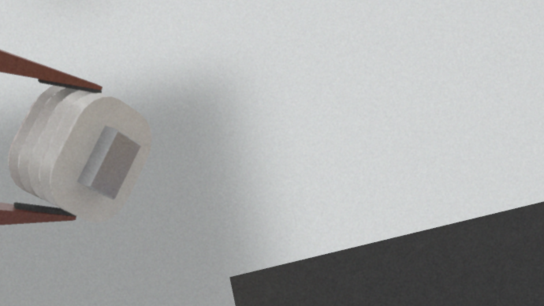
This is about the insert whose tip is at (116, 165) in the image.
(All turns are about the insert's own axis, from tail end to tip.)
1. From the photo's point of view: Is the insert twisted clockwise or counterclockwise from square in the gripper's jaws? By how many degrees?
20° clockwise
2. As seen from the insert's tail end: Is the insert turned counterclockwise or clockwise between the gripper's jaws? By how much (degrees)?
20° counterclockwise
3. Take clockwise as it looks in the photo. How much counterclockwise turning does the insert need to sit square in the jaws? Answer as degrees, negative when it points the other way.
20
